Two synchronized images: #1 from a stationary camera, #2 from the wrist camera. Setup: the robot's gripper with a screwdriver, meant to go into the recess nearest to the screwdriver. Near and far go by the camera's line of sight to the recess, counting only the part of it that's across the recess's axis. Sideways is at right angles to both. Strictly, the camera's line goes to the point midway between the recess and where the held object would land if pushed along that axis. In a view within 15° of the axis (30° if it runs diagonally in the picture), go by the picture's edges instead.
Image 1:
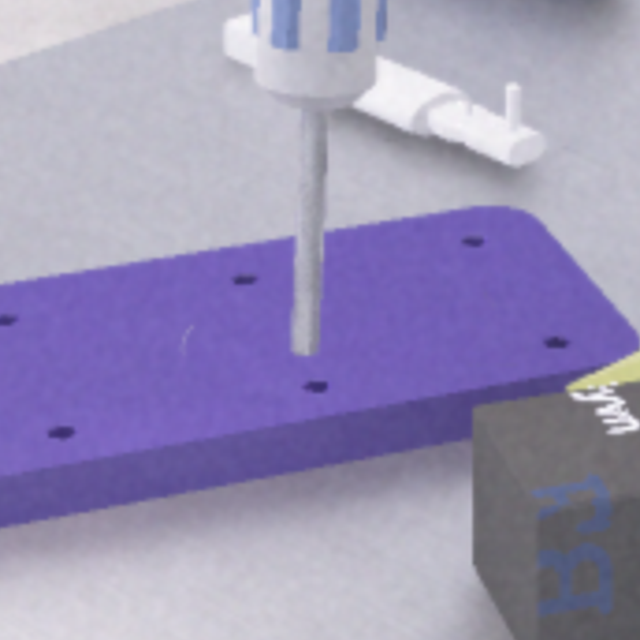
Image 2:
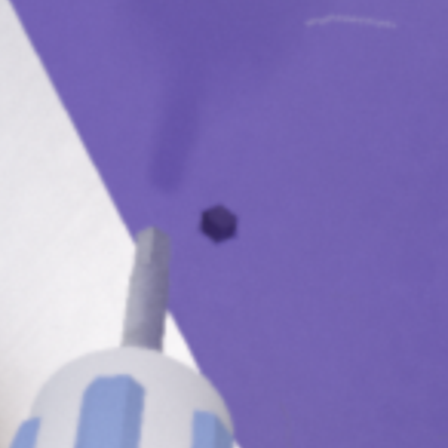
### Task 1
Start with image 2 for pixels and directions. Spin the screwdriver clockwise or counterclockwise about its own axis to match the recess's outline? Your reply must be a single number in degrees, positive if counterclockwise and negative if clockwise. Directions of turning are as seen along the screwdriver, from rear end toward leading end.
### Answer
-1
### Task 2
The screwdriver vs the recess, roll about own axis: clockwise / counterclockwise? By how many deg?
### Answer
1 degree counterclockwise
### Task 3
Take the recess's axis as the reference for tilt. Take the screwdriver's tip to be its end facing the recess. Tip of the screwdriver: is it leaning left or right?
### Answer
Left.
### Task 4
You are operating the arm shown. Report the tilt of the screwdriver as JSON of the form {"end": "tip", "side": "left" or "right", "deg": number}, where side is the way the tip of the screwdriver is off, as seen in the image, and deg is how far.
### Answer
{"end": "tip", "side": "left", "deg": 7}
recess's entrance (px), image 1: (316, 385)
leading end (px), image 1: (304, 352)
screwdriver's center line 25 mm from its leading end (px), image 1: (311, 195)
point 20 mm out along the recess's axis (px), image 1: (314, 267)
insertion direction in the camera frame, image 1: [-0.01, 0.97, 0.24]
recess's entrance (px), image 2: (218, 225)
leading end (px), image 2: (153, 243)
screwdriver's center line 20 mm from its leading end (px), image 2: (144, 324)
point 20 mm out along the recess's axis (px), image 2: (193, 293)
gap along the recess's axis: 8.7 mm
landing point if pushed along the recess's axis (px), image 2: (166, 215)
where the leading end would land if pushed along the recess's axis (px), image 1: (305, 403)
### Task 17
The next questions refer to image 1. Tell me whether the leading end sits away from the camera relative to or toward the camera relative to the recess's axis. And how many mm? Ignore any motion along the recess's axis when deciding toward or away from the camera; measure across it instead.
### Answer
5.9 mm toward
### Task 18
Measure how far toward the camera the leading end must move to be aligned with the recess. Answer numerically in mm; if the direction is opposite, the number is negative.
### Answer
-5.9
